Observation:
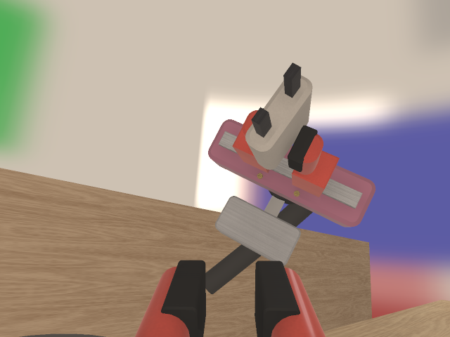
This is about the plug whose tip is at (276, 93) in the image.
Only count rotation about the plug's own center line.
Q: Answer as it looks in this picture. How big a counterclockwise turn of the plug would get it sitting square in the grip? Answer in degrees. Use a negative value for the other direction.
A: 9
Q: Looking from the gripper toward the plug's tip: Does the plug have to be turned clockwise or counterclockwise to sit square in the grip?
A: clockwise
